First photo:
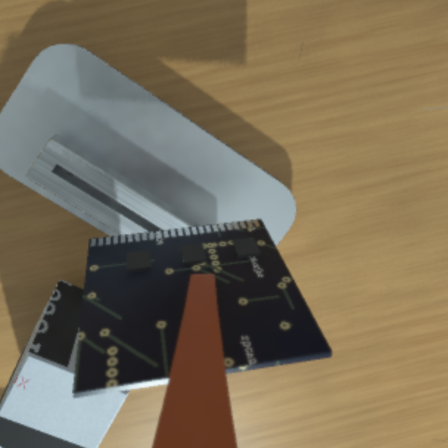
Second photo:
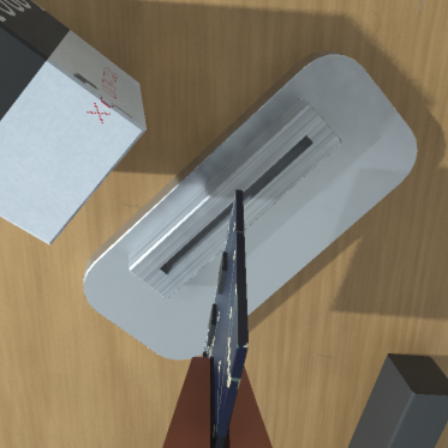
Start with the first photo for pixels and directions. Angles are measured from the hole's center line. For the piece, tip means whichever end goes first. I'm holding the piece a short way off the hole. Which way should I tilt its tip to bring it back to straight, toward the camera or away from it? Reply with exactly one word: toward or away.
away
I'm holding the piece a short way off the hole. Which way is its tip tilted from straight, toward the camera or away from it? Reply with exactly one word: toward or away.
toward
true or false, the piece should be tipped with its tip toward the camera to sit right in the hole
false
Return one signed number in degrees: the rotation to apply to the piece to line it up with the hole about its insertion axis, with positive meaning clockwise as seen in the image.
38
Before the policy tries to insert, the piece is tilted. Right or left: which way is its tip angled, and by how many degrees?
Left, 5 degrees
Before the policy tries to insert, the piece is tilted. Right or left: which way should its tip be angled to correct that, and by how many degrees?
Right, 5 degrees
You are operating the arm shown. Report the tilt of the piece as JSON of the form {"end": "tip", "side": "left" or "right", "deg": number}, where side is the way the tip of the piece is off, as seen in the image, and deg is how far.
{"end": "tip", "side": "left", "deg": 5}
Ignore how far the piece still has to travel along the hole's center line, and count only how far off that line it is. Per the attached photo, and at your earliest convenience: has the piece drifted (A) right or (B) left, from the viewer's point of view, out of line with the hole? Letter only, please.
A
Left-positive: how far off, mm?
-15 mm
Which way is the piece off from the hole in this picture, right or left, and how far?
Right, 15 mm
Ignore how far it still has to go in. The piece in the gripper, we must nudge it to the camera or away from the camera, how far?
To the camera, 1 mm.
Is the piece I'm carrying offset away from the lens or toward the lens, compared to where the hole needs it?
It's offset away from the lens.
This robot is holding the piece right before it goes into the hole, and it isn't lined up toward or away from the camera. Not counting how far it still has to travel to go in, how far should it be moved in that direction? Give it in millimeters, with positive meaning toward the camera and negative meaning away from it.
+1 mm
